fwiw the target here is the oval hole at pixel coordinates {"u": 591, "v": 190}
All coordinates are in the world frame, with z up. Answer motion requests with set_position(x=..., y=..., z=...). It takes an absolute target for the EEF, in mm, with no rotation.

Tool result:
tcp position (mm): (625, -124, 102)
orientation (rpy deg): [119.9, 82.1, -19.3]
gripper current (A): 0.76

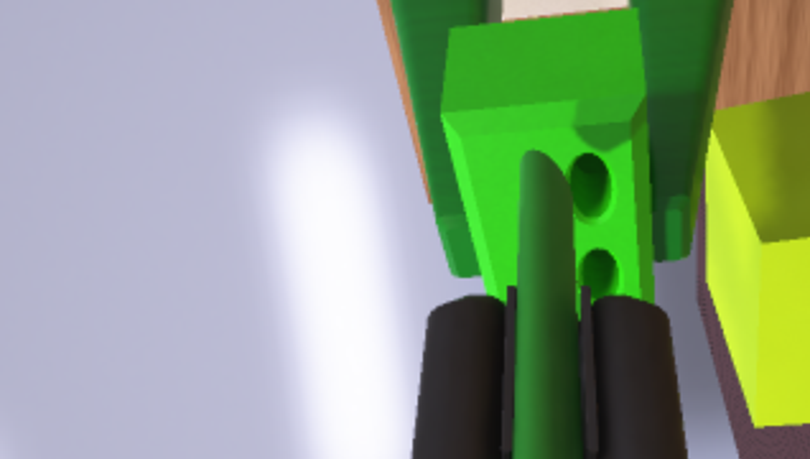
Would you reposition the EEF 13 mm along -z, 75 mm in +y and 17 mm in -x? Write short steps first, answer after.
Now at (625, -124, 102)
Move by (-17, 75, -13)
x: 625 - 17 = 608
y: -124 + 75 = -49
z: 102 - 13 = 89
So: set_position(x=608, y=-49, z=89)
